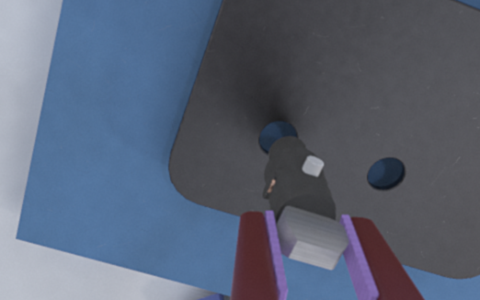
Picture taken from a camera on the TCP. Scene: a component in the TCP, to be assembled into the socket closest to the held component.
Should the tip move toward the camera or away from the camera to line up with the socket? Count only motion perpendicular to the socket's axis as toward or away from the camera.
toward
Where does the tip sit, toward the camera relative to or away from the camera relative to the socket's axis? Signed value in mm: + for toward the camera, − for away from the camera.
-2.0
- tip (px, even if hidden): [287, 153]
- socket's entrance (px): [278, 139]
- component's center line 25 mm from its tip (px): [298, 192]
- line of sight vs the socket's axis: 25.7°
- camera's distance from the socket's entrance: 20.2 cm
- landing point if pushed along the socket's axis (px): [284, 143]
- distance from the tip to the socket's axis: 2.7 mm
